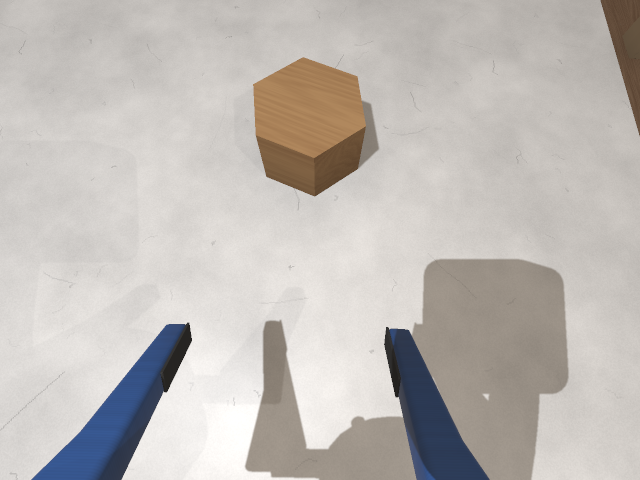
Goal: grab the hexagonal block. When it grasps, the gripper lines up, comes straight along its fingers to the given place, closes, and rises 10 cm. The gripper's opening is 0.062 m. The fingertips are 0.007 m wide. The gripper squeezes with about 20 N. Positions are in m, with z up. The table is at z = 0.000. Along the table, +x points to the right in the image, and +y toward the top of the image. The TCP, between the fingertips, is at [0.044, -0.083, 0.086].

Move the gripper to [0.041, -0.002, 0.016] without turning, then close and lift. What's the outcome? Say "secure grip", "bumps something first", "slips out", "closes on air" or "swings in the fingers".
closes on air
